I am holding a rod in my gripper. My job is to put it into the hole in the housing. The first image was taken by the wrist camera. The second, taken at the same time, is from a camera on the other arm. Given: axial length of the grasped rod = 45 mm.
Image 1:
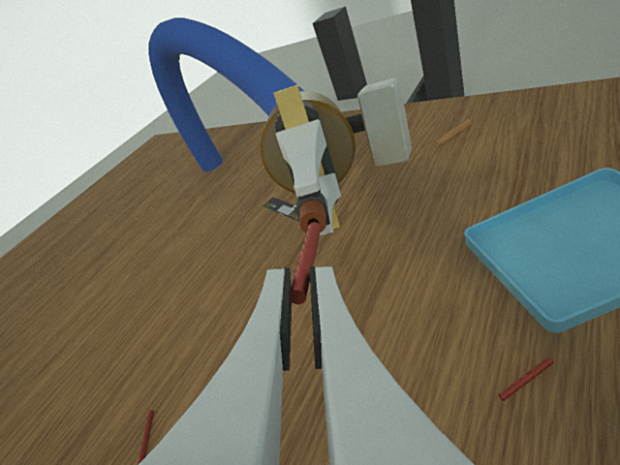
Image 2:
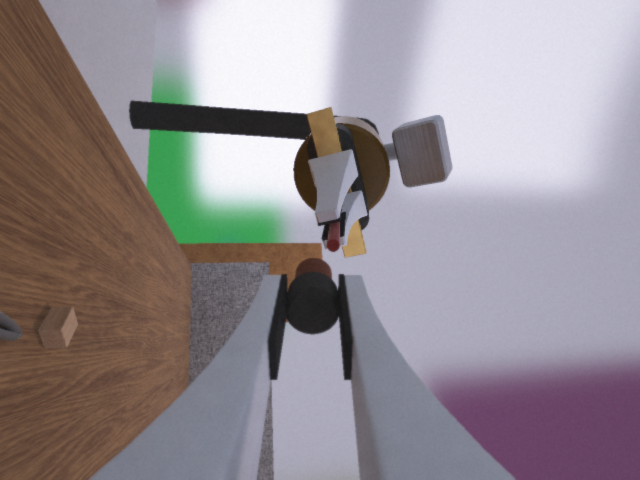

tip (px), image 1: (314, 228)
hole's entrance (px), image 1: (313, 223)
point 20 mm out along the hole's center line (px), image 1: (315, 244)
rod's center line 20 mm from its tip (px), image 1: (308, 253)
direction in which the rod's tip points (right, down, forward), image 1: [0.12, -0.44, 0.89]
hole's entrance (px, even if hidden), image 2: (313, 273)
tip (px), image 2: (333, 245)
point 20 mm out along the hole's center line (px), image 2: (314, 250)
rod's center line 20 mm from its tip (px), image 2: (334, 234)
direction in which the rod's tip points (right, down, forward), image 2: [-0.05, 0.23, -0.97]
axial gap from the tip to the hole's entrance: 20.0 mm
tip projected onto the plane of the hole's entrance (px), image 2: (335, 268)
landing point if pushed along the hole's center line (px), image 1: (312, 208)
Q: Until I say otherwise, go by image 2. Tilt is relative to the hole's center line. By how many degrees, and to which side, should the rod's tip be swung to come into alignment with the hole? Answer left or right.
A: 3 degrees, right
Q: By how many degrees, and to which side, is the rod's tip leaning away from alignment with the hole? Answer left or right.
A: 3 degrees, left
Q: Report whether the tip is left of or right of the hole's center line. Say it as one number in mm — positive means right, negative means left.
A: 7.1
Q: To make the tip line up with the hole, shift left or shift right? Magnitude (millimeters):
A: 7.1 mm left
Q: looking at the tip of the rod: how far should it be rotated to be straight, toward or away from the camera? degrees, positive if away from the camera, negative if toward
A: +8°
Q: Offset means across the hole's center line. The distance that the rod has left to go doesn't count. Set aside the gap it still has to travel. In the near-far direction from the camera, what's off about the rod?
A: It's too near the camera.
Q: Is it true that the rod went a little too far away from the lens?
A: No
